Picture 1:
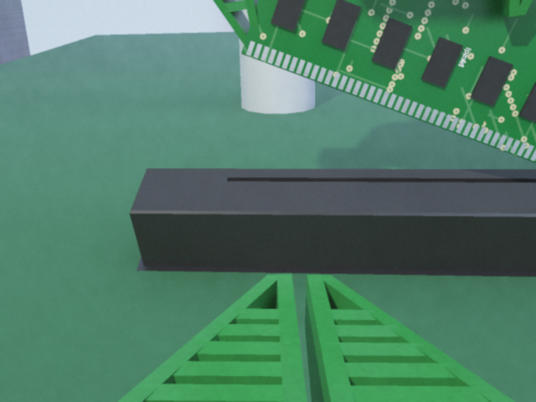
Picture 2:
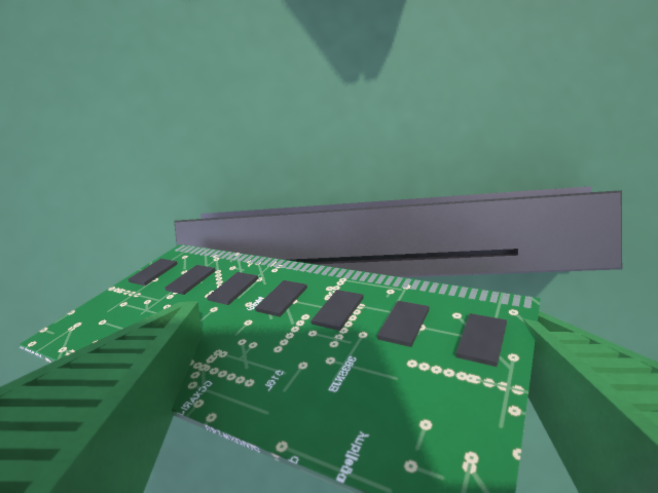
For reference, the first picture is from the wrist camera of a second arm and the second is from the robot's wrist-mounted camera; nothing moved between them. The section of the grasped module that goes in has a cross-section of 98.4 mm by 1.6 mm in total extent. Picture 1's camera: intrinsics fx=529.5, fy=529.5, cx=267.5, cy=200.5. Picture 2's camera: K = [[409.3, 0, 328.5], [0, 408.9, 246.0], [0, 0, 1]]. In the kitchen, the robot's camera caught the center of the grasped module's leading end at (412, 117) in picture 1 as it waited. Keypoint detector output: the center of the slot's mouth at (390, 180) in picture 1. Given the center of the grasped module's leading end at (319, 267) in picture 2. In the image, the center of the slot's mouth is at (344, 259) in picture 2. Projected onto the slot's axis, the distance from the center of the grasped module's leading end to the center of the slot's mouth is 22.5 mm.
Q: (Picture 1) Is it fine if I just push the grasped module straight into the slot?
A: Not yet. Swing the grasped module's tail end 15° left and 26° towards the camera, pivoting on its leading end. Twist it 4° counterclockwise, as seen from its tail end. Move the grasped module 3.4 mm left and 0.5 mm away from the camera. Then push it straight in.
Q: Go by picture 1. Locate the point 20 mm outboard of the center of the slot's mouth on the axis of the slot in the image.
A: (398, 122)
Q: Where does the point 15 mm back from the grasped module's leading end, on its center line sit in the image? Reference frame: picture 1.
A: (436, 63)
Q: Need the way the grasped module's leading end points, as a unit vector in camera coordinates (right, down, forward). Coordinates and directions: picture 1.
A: [-0.33, 0.89, 0.30]
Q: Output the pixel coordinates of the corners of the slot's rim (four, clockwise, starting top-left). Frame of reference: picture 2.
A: (199, 263), (509, 248), (509, 255), (200, 269)
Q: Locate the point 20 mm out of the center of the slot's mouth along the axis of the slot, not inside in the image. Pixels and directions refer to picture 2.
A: (334, 270)
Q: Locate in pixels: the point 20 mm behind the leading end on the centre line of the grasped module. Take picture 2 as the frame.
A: (274, 314)
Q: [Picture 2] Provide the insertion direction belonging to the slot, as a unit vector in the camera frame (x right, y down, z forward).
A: [0.17, -0.10, 0.98]
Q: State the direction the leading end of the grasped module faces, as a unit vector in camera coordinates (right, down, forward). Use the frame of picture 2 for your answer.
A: [0.46, -0.46, 0.76]
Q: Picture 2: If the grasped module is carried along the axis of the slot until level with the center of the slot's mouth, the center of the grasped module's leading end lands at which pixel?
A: (333, 256)
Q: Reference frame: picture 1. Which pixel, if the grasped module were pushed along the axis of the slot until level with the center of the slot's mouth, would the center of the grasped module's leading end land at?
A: (402, 182)
